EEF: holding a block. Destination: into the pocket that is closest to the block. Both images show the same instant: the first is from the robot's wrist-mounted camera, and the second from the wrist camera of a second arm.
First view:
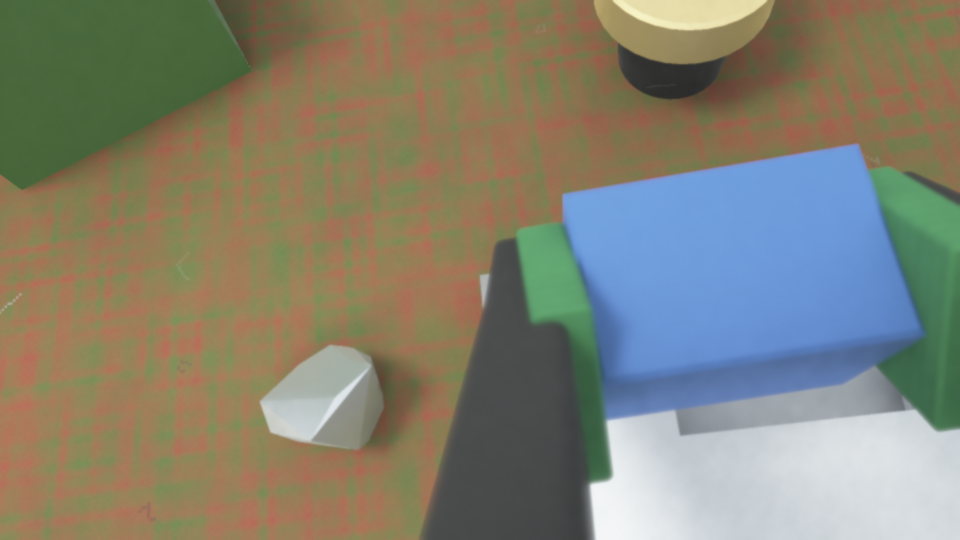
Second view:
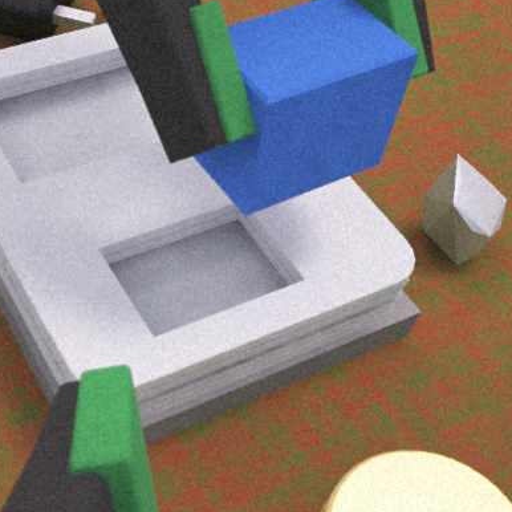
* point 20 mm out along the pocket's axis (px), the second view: (210, 210)

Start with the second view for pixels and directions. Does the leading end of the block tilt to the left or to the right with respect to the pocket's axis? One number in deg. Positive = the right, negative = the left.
1.5

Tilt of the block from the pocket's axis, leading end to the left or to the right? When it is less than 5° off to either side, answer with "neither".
neither
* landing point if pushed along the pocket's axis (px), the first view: (676, 366)
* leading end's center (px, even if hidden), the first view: (696, 325)
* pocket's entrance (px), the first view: (780, 340)

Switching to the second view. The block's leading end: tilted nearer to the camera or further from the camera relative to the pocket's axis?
nearer

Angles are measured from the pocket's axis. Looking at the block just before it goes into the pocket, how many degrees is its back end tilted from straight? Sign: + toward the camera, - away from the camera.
-1.6°

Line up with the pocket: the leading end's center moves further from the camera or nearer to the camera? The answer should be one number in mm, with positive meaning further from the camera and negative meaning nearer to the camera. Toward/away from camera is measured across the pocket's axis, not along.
-15.6

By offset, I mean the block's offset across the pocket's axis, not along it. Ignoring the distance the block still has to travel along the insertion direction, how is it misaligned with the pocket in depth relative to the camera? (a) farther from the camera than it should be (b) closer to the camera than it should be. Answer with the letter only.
a
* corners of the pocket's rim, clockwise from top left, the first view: (650, 279), (874, 251), (924, 408), (680, 435)
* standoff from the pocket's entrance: 26.8 mm
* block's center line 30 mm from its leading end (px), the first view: (731, 263)

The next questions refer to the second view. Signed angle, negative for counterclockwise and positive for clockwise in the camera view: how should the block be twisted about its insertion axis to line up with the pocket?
2.2°

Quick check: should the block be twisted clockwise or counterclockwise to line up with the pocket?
clockwise
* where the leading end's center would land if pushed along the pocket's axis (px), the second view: (262, 234)
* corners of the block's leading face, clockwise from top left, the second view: (189, 152), (314, 109), (374, 166), (245, 215)
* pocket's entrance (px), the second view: (201, 264)
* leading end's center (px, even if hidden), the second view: (281, 159)
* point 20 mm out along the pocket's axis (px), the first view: (808, 308)
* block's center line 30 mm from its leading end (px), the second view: (306, 49)
